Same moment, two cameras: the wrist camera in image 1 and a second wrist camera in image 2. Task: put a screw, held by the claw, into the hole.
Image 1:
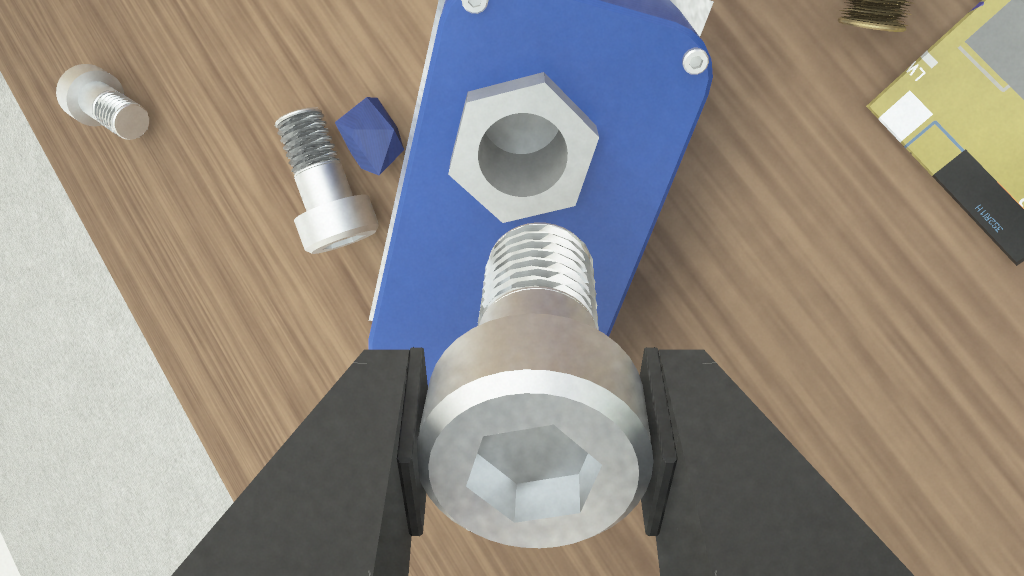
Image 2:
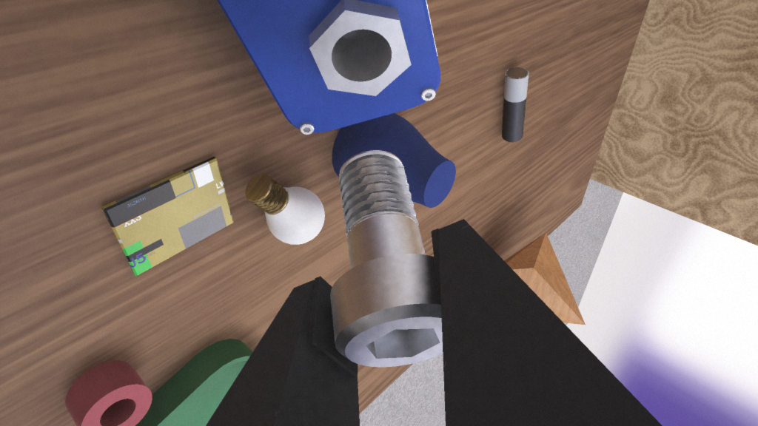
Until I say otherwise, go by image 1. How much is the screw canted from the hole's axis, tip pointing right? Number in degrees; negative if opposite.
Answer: 3
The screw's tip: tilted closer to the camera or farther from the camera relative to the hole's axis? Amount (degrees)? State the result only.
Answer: 1° farther
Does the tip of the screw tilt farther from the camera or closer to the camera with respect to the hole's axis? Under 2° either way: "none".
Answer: none
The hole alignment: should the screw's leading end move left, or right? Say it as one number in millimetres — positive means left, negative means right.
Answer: 1.9
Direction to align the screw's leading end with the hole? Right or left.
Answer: left
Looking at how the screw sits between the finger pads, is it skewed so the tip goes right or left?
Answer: right
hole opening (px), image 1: (522, 156)
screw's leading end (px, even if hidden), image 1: (539, 267)
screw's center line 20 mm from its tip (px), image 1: (537, 346)
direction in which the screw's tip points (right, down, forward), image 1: [0.05, -0.51, 0.86]
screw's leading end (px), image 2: (371, 172)
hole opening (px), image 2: (361, 56)
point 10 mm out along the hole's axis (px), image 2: (364, 78)
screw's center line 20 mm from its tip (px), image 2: (384, 241)
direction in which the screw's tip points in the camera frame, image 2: [-0.15, -0.78, 0.61]
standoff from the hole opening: 43.5 mm
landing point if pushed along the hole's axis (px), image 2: (357, 61)
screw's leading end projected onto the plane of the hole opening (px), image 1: (532, 153)
